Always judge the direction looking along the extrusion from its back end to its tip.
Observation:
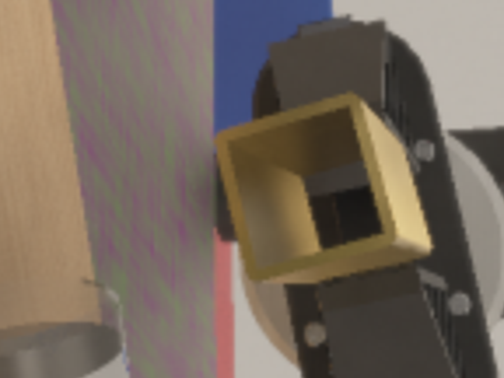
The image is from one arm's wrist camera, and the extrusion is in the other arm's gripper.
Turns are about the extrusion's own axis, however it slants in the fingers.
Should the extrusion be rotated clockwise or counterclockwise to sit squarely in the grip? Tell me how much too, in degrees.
counterclockwise, 3 degrees
